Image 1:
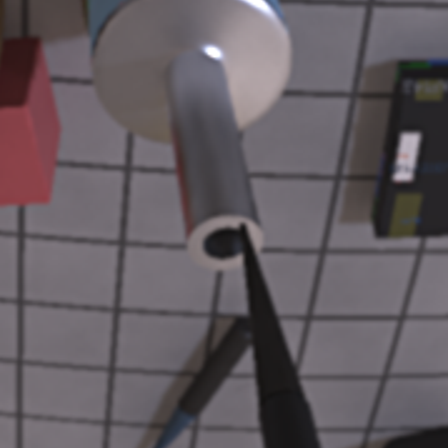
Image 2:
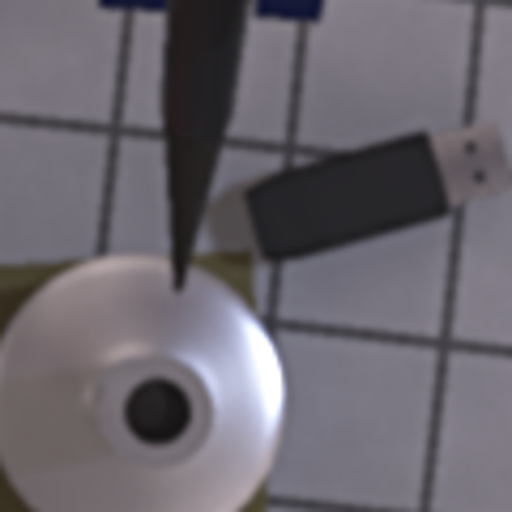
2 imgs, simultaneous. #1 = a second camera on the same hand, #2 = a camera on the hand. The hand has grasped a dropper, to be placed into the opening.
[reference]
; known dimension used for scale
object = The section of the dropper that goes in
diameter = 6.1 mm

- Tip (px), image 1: [242, 225]
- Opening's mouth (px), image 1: [225, 243]
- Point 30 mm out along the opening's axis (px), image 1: [248, 367]
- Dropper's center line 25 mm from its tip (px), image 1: [259, 302]
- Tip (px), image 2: [178, 287]
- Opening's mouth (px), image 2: [157, 412]
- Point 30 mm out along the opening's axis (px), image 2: [174, 419]
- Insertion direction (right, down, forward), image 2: [-0.02, -0.02, 1.00]
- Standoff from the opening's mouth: 11.1 mm
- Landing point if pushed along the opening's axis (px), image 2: [171, 291]
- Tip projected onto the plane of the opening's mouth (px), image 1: [233, 182]
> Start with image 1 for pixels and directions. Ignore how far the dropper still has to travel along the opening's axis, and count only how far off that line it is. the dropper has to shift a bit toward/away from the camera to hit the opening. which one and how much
away, 13.9 mm
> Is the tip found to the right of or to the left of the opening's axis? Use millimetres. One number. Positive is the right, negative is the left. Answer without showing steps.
3.4
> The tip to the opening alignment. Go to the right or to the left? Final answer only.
Left
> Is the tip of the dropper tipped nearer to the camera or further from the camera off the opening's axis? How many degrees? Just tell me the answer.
15° further
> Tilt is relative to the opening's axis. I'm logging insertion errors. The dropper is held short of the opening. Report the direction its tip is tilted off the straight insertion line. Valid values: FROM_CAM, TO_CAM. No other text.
FROM_CAM
